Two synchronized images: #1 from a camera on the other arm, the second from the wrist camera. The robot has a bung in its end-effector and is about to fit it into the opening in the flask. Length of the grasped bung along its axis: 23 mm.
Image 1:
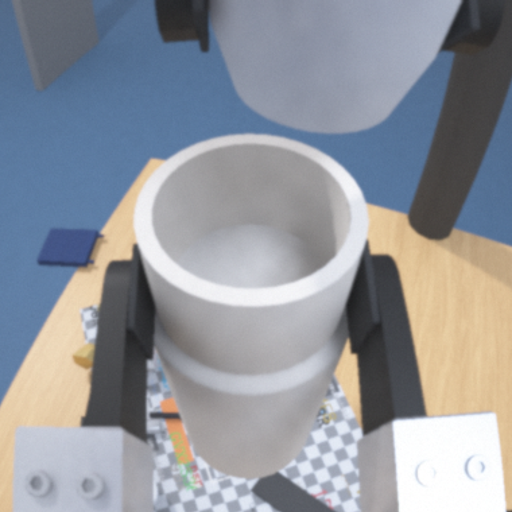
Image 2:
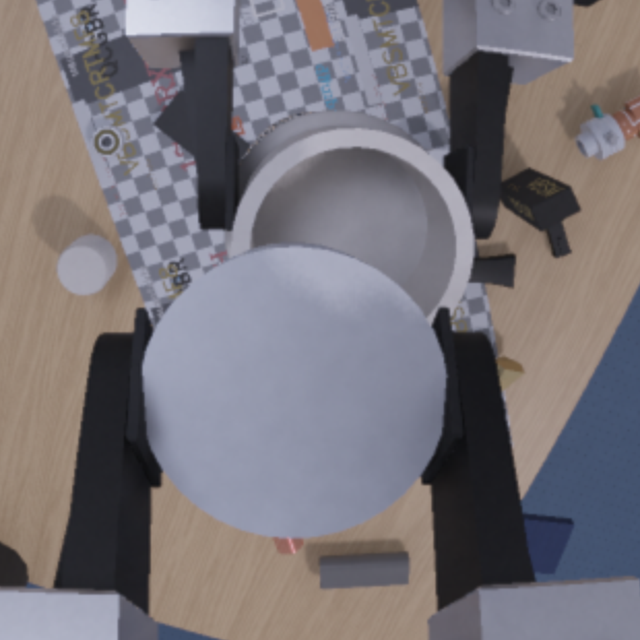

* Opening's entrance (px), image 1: (251, 206)
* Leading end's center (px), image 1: (315, 82)
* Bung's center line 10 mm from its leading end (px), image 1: (324, 26)
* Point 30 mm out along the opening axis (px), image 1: (254, 36)
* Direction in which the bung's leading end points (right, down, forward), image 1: [-0.04, 0.42, 0.90]
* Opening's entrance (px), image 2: (354, 250)
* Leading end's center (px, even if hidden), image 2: (292, 346)
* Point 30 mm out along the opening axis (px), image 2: (382, 298)
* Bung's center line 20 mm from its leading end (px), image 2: (293, 394)
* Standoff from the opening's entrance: 1.71 cm
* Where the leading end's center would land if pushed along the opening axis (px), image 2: (289, 313)
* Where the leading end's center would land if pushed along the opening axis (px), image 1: (305, 164)
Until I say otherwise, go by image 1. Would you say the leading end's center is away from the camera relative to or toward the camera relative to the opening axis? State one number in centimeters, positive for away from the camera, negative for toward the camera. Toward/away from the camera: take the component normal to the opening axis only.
1.14
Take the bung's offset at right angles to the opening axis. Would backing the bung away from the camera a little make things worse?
Yes
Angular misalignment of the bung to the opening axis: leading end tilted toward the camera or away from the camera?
Away
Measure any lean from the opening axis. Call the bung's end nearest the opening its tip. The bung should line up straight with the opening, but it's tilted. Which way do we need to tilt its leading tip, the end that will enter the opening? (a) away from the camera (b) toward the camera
b
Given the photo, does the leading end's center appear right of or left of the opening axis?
Right
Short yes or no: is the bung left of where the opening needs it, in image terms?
No
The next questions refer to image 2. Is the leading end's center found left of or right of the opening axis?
Left
